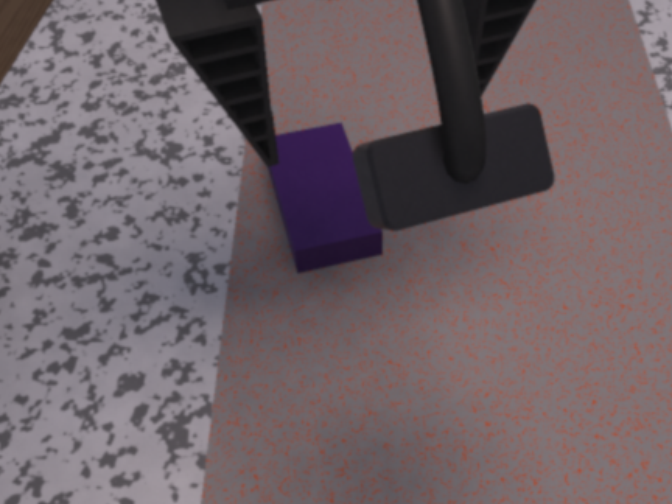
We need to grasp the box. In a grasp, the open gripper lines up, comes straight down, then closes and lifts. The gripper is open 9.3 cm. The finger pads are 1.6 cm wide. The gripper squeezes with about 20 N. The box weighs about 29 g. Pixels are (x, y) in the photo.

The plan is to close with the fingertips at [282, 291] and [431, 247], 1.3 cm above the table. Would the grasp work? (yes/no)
no
